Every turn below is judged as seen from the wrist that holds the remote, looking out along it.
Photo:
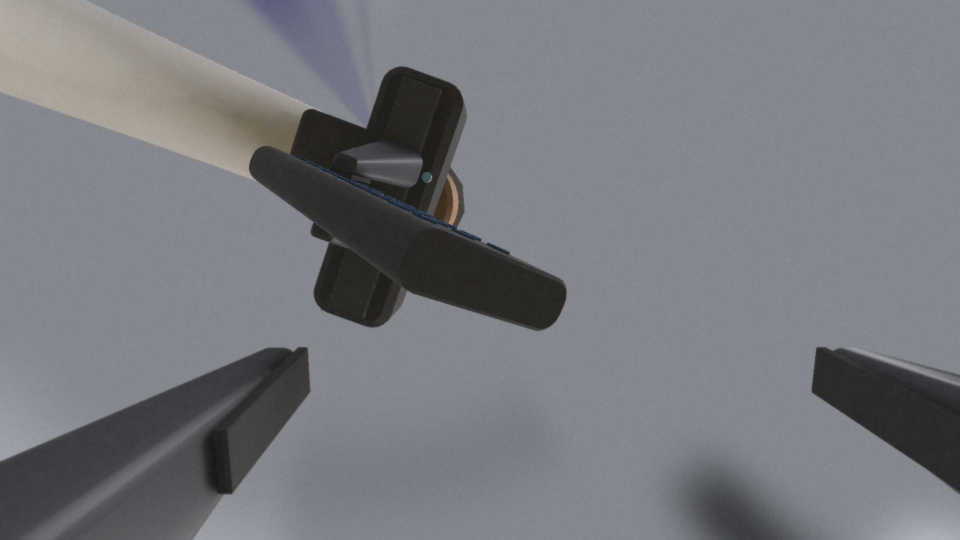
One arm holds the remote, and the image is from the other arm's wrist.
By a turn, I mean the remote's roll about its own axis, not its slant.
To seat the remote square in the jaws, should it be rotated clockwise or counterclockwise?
clockwise
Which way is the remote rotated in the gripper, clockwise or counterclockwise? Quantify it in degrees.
counterclockwise, 5 degrees
